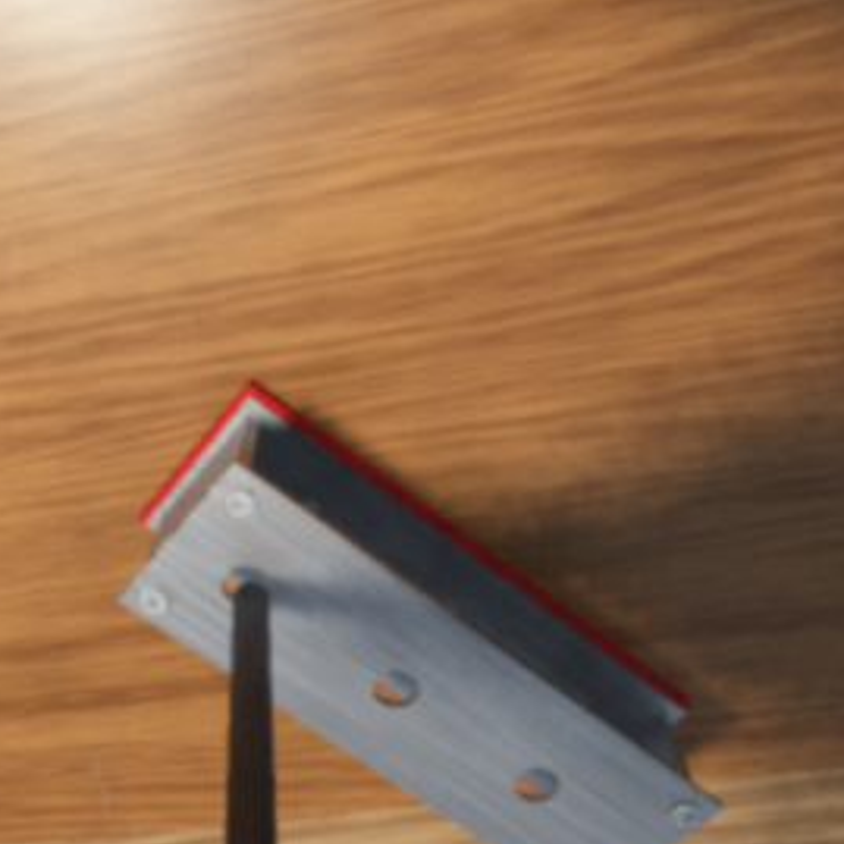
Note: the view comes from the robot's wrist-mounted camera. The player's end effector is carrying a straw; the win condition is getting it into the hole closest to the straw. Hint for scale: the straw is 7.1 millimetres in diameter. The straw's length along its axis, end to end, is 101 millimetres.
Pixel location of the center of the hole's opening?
[245, 586]

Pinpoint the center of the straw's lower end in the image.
[251, 598]

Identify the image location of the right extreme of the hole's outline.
[269, 590]

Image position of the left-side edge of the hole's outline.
[221, 582]

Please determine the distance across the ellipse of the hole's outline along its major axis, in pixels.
48

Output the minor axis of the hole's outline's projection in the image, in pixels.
40

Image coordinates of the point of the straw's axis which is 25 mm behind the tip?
[251, 670]

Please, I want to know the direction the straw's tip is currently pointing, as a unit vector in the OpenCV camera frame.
[0.00, -0.35, 0.94]

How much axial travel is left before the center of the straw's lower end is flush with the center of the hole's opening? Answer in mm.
3 mm

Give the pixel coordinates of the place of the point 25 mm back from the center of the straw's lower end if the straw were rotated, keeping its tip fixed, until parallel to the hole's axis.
[237, 680]

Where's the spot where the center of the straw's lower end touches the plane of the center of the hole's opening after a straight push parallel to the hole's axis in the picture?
[252, 589]

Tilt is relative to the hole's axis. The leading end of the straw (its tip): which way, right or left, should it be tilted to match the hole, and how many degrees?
Right, 4.6°

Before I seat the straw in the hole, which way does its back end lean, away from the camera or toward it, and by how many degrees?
Toward the camera, by 6.0 degrees.

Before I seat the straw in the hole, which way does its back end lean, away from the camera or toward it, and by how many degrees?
Toward the camera, by 6.0 degrees.

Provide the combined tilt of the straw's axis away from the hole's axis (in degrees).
7.5
